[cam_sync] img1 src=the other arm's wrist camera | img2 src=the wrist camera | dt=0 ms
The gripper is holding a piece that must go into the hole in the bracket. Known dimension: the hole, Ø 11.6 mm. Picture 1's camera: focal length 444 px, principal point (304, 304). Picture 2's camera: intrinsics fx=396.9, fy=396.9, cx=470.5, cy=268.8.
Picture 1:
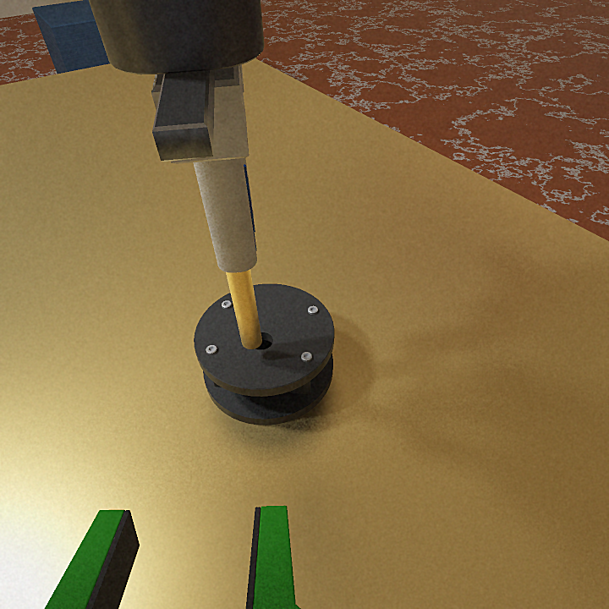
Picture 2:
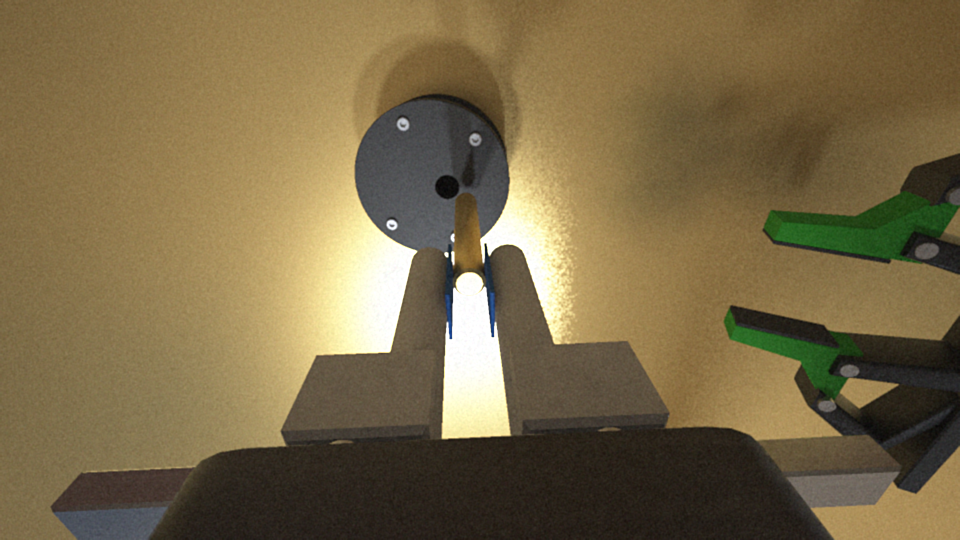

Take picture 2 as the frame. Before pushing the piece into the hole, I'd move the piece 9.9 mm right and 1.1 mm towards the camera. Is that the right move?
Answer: Not yet. That move goes the wrong way. Tilt the piece's tail end 4° left, pivoting on its tip. Move the piece 9.9 mm left and 1.1 mm towards the camera. Then slide it straight in.
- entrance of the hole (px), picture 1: (261, 341)
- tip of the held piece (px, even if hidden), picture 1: (252, 342)
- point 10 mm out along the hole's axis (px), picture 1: (259, 327)
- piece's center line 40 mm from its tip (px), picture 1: (240, 284)
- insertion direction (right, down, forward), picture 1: [0.02, 0.71, 0.71]
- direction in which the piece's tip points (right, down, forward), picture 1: [0.03, 0.65, 0.76]
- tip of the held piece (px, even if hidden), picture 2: (465, 202)
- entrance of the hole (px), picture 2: (447, 187)
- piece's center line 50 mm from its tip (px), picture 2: (467, 251)
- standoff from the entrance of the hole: 10.2 mm
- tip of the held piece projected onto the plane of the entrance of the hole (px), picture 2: (467, 195)
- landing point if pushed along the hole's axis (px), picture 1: (254, 355)
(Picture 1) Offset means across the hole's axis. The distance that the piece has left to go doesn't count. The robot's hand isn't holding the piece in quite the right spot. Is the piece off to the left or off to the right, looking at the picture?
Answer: It's off to the left.
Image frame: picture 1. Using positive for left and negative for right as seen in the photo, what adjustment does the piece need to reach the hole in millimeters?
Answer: -4.6 mm
